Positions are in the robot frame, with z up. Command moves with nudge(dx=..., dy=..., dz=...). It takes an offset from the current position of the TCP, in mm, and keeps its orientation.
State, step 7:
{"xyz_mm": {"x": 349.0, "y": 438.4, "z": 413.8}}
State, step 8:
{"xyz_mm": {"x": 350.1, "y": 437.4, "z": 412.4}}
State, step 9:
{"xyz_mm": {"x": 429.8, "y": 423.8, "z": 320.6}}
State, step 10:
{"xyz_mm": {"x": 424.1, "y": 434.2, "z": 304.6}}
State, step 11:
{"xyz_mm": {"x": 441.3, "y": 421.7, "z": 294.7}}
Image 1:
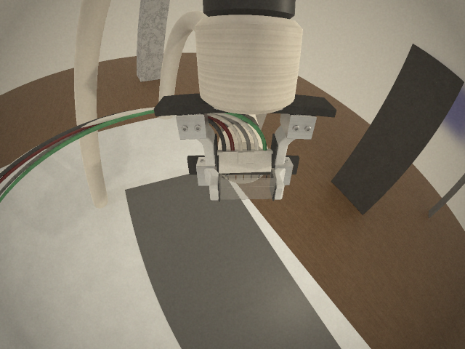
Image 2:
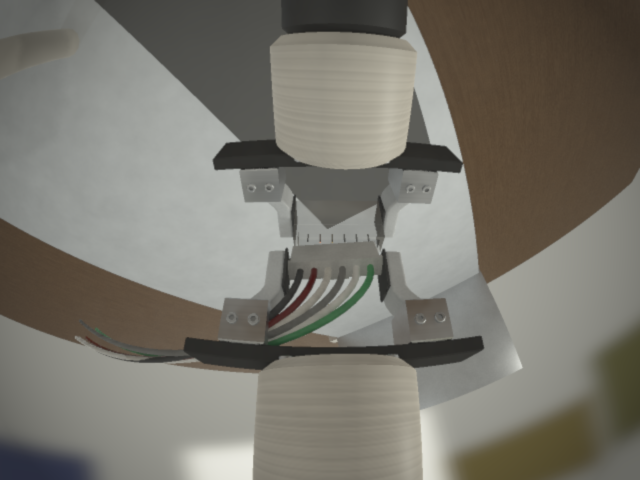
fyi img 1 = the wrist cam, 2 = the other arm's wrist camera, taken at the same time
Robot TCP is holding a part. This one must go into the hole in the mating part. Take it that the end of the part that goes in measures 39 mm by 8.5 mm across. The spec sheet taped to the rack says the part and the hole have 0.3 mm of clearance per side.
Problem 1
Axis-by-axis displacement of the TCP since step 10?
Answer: {"x": 17.2, "y": -12.5, "z": -9.9}
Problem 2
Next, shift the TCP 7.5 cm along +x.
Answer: nudge(dx=75.0, dy=0.0, dz=0.0)
